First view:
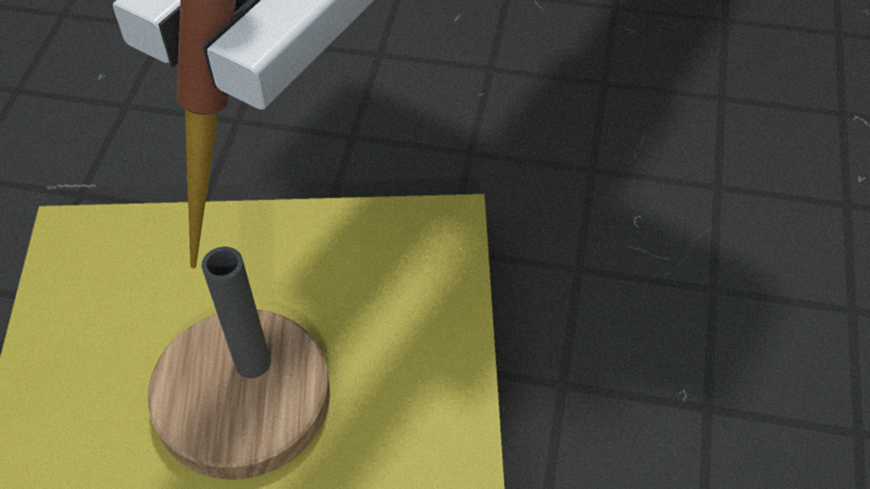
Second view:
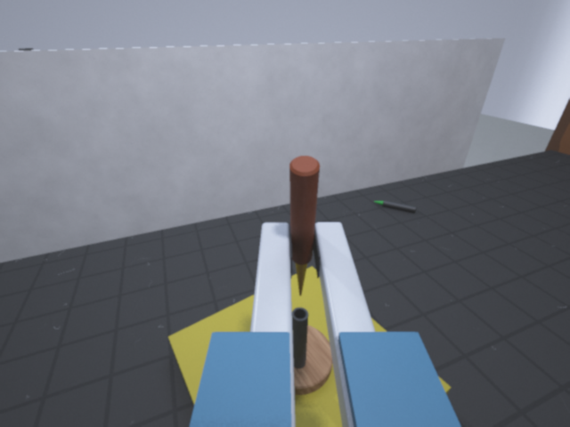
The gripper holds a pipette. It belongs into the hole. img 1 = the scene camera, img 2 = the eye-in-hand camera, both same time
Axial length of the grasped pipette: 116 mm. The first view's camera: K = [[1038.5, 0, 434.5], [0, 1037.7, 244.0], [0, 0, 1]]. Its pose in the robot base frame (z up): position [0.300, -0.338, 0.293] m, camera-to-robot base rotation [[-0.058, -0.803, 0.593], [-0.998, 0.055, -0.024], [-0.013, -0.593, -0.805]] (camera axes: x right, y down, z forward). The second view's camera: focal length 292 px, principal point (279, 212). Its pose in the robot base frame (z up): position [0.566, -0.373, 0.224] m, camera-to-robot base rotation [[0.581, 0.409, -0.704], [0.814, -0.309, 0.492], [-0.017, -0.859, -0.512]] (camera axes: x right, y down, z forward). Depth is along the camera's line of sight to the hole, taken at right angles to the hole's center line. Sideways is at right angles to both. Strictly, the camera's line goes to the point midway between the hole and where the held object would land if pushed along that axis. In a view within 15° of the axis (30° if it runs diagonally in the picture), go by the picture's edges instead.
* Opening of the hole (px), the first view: (222, 263)
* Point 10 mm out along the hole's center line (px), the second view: (300, 303)
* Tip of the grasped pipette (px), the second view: (300, 294)
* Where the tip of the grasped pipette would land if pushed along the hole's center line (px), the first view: (199, 284)
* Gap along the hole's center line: 8.4 mm
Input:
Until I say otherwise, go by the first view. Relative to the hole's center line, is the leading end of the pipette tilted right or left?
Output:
Left
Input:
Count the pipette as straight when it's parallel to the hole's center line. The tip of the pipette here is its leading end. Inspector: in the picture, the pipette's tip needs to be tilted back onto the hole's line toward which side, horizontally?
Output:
Right
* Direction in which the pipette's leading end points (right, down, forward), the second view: [0.04, 0.64, 0.76]
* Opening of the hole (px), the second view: (300, 313)
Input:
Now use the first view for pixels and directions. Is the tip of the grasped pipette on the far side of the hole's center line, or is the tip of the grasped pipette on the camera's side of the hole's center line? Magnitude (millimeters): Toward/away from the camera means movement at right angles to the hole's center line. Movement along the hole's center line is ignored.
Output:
4.6 mm to the camera's side
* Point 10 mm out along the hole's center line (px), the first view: (215, 240)
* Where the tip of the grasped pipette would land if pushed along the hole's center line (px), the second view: (300, 303)
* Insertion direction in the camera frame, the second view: [0.02, 0.86, 0.51]
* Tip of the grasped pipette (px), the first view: (193, 266)
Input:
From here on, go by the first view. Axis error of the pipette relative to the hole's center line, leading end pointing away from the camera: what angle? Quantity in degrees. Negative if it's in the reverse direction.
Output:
-10
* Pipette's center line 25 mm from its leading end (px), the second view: (301, 277)
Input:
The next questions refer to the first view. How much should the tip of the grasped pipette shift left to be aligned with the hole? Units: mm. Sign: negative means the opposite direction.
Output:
-7.4
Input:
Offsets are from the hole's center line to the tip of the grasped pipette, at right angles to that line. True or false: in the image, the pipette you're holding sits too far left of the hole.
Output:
True
